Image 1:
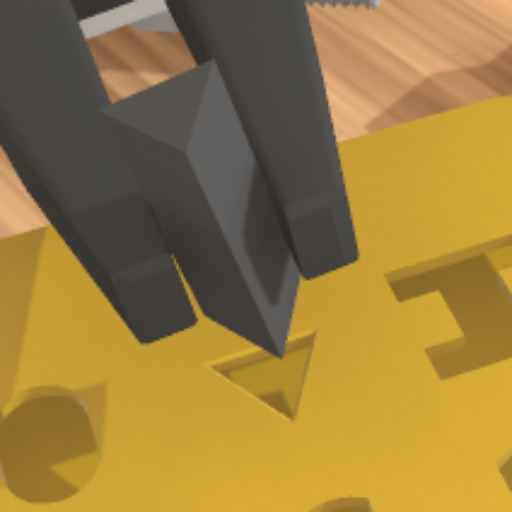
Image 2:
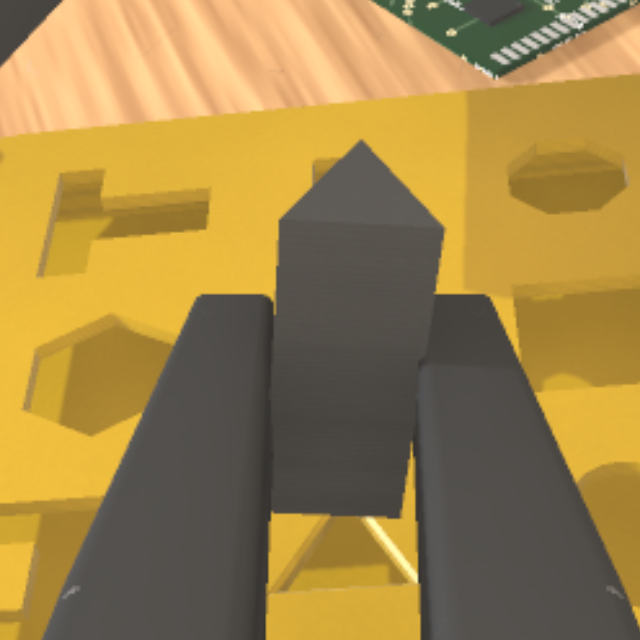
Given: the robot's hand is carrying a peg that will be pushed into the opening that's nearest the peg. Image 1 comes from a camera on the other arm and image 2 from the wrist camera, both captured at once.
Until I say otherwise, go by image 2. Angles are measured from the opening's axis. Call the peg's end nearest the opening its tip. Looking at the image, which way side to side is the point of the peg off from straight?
Left
